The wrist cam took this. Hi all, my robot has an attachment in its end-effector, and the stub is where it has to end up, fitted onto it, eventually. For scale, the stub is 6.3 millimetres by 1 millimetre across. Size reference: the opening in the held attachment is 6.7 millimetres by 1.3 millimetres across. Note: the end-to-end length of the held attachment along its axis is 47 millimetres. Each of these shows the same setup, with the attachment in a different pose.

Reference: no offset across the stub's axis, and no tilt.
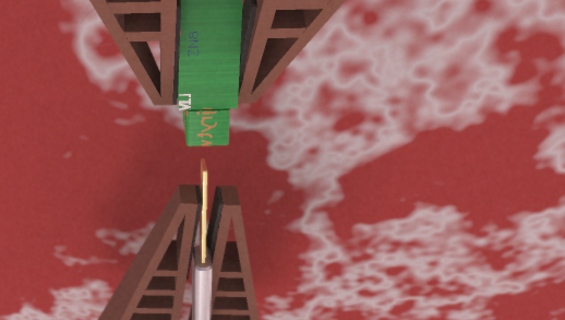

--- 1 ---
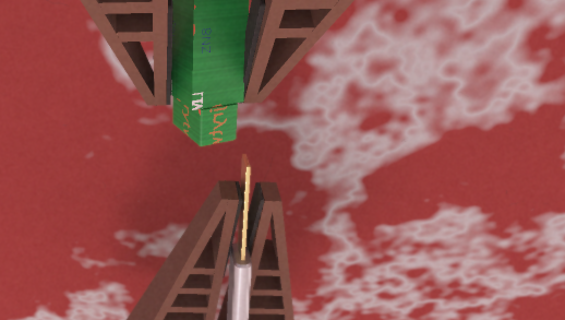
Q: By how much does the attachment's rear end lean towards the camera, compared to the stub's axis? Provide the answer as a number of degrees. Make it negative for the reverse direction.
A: -3
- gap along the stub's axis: 8 mm

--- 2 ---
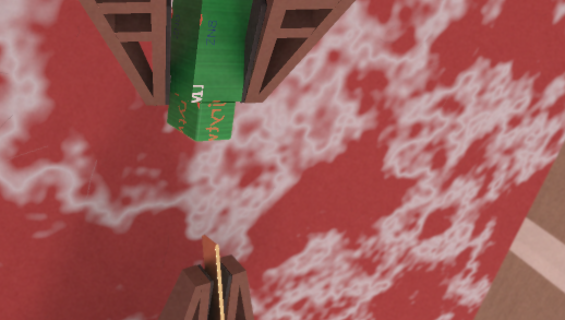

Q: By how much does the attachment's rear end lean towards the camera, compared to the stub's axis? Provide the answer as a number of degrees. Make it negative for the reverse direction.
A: -2
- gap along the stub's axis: 27 mm

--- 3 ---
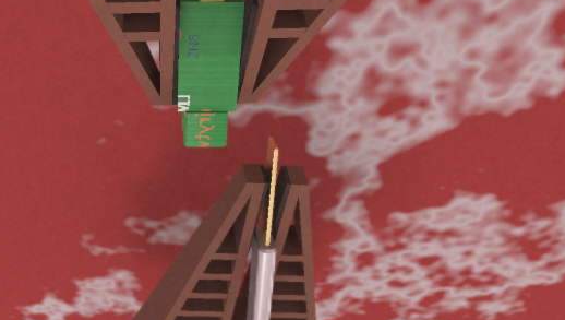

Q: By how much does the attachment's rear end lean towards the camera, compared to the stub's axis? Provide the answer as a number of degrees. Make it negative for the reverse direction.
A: 2
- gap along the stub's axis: 2 mm

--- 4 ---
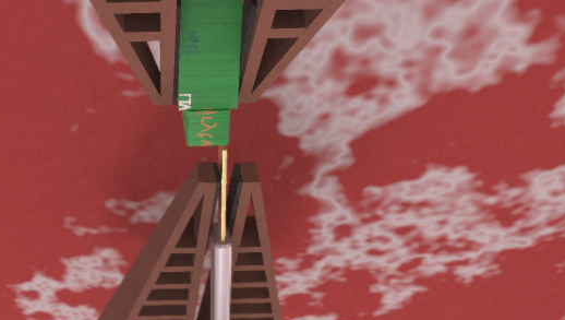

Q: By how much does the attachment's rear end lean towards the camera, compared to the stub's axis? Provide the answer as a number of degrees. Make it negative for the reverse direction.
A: -5
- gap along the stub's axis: 2 mm

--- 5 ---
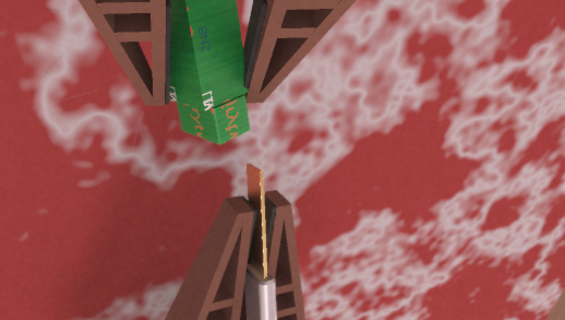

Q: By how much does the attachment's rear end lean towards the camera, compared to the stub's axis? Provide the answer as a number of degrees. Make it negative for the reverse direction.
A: 6
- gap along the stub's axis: 10 mm
